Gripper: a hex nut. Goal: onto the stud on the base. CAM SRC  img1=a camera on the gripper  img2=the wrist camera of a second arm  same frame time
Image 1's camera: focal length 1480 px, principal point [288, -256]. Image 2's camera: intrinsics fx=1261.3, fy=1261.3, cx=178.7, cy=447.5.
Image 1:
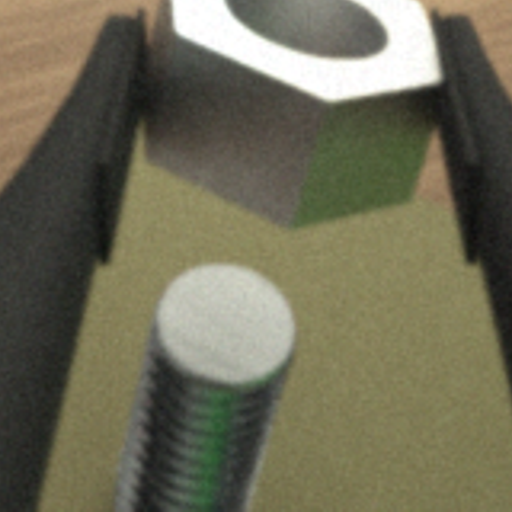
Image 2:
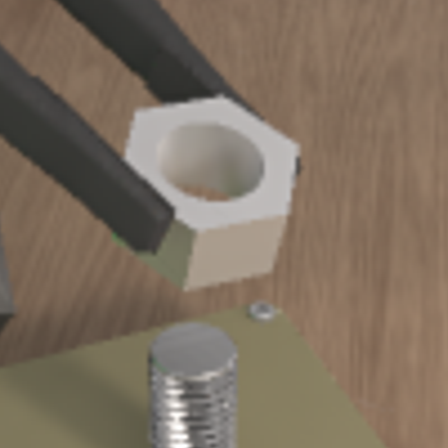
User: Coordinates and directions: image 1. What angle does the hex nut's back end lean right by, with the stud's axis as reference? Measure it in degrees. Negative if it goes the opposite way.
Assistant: 1.4
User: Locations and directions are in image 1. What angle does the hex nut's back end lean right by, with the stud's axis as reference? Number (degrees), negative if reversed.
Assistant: 1.4
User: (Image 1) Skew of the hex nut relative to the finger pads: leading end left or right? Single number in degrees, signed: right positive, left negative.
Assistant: -14.7
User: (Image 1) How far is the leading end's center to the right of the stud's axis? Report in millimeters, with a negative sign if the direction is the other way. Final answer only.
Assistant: -0.4
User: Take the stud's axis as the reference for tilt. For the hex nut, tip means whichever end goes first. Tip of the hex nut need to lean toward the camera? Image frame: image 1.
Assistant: No
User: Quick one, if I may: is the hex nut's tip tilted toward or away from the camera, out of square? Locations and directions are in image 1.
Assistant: Toward
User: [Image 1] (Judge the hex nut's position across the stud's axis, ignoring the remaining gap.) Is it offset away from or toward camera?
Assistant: Away
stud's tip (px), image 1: [226, 321]
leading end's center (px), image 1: [270, 139]
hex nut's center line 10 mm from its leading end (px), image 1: [296, 49]
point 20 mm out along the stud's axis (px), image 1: [261, 190]
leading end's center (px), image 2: [197, 223]
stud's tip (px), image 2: [193, 349]
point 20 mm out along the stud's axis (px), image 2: [193, 254]
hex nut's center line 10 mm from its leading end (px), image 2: [207, 178]
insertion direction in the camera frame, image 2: [0.01, 0.72, 0.69]
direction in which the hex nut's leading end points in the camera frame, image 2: [-0.13, 0.54, 0.83]
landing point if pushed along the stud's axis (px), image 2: [197, 350]
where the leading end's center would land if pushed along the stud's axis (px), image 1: [224, 315]
